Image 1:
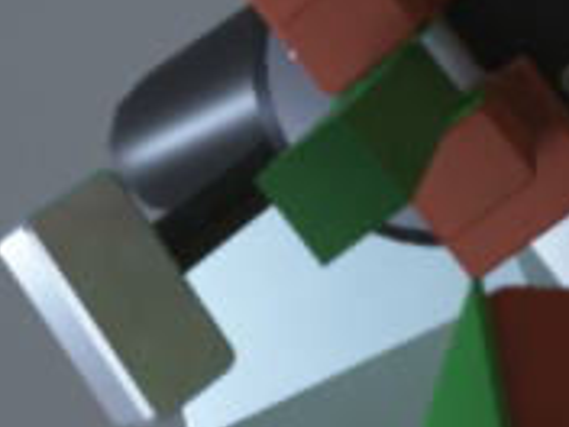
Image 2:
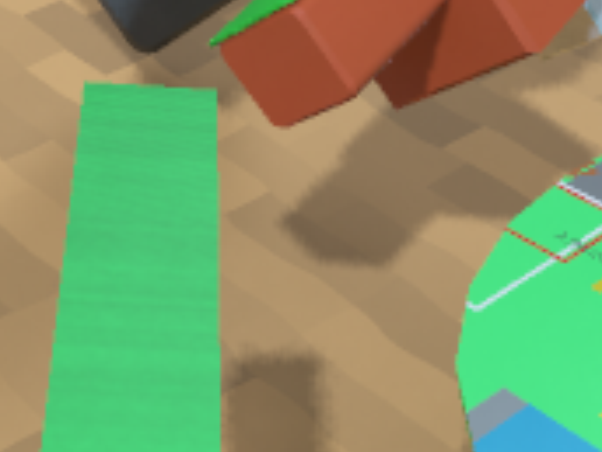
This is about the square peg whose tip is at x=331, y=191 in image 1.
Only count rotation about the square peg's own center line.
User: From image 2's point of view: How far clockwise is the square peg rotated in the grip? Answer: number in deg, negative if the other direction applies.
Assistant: 0
